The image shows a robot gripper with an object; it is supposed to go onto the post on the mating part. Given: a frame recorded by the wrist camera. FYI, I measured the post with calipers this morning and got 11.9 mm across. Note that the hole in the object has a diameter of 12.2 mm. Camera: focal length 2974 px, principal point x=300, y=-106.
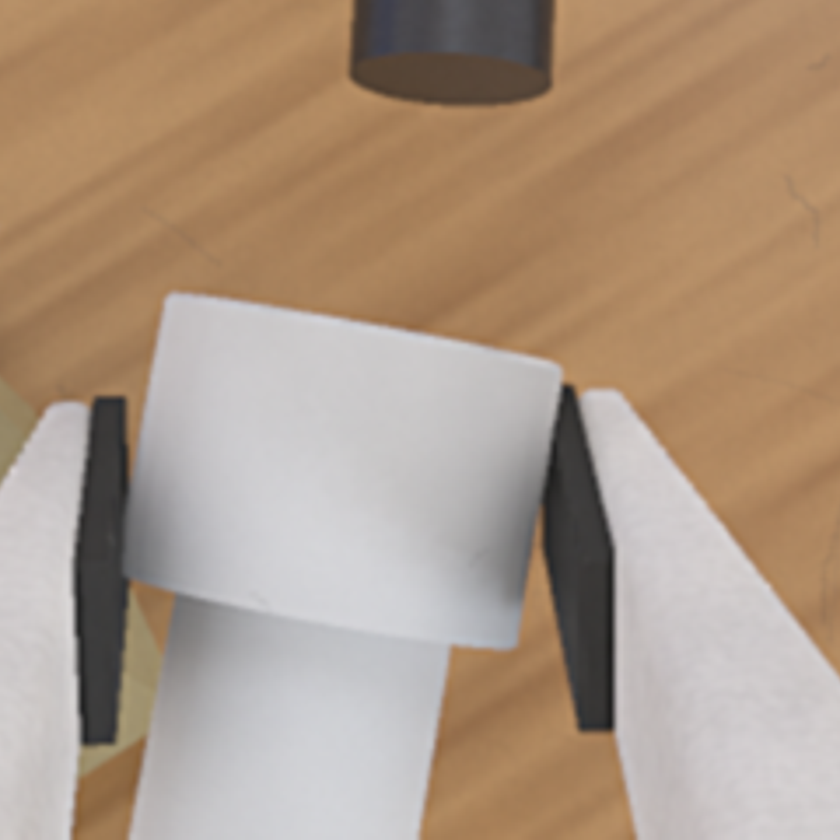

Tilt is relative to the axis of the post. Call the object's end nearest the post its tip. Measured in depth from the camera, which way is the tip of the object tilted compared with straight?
Toward the camera

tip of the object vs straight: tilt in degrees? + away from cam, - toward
-9°

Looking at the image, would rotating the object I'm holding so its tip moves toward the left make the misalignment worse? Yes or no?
No

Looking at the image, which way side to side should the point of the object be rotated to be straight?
Left

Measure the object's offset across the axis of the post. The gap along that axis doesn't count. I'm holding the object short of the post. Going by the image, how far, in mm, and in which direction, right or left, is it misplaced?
4.1 mm, left

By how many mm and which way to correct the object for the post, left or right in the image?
4.1 mm right

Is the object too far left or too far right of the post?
left

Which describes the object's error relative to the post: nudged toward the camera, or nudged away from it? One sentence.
It's nudged away from the camera.
